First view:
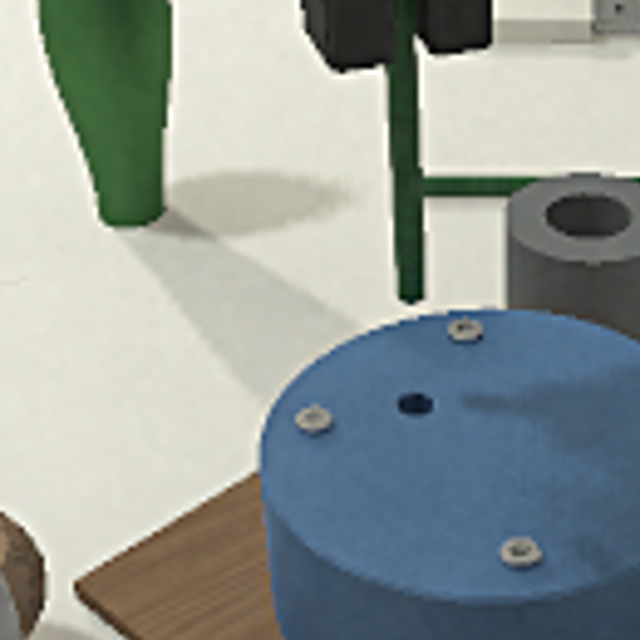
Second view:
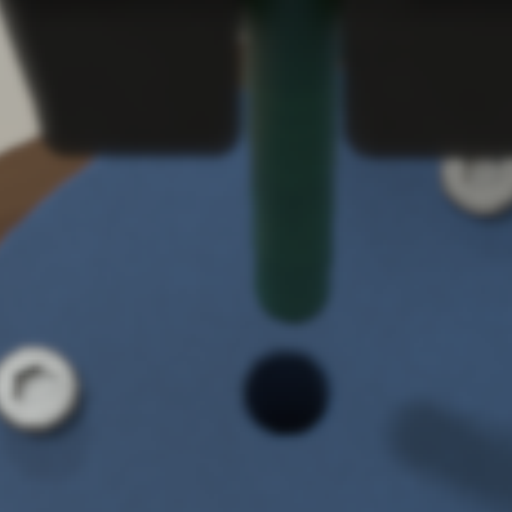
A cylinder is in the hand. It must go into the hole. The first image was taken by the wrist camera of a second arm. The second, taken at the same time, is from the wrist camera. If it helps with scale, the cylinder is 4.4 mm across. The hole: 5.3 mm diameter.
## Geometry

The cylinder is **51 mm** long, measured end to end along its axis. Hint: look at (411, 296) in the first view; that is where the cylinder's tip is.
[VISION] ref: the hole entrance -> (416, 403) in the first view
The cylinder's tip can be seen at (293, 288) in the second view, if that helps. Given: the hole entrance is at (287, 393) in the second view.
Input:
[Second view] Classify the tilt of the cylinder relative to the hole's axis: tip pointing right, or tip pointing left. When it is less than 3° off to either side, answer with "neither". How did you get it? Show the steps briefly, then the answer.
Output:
Tip at (293, 288)
30 mm back along its center line: (293, 101)
If it were straight, that would be at (293, 101)
The difference has a component of 0.6 px left
At about 21.51 px/mm, that's 0.6 / 21.51 = 0.0 mm
Its tail end leans asin(0.0 / 30) = 0° that way
Answer: neither

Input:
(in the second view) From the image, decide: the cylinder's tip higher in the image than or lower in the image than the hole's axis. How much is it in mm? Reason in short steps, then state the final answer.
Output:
Tip at (293, 288), hole at (287, 393)
Gap along the axis ≈ 18.2 mm
Pushed straight in, it lands at (292, 374)
Its miss has a component of 19.4 px up in the image
Scale that way ≈ 15.75 px/mm
Offset = 19.4 / 15.75 = 1.2 mm
Answer: Higher, 1.2 mm

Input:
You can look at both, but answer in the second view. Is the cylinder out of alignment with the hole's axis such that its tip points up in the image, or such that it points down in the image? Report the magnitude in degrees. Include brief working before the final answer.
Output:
Tip at (293, 288)
30 mm back along its center line: (293, 101)
If it were straight, that would be at (293, 101)
The difference has a component of 0.3 px up in the image
At about 20.15 px/mm, that's 0.3 / 20.15 = 0.0 mm
Its tail end leans asin(0.0 / 30) = 0° that way
Answer: 0°
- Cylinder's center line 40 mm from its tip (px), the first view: (400, 44)
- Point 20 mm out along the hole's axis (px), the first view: (411, 291)
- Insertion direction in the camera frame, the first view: [0.08, 0.73, 0.68]
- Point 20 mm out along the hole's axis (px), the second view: (287, 300)
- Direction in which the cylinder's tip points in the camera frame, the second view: [0.02, 0.38, 0.93]
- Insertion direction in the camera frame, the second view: [0.02, 0.38, 0.93]
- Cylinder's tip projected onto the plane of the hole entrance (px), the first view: (415, 398)
